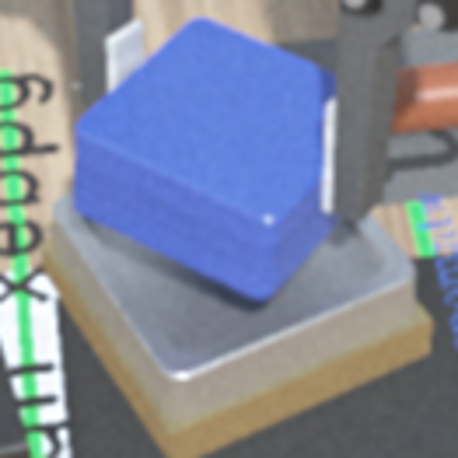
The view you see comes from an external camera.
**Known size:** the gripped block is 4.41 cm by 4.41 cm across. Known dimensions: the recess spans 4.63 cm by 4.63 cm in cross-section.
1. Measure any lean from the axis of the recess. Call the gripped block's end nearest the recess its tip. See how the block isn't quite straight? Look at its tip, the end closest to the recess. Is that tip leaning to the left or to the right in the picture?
Left

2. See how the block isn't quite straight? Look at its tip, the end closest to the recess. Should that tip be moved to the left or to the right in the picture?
Right

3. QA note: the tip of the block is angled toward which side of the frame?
Left

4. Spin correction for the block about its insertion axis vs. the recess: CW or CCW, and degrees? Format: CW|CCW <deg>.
CW 30

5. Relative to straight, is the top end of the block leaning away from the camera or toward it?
It leans 3 degrees away from the camera.

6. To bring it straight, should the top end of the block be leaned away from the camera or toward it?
Lean it 3 degrees toward the camera.
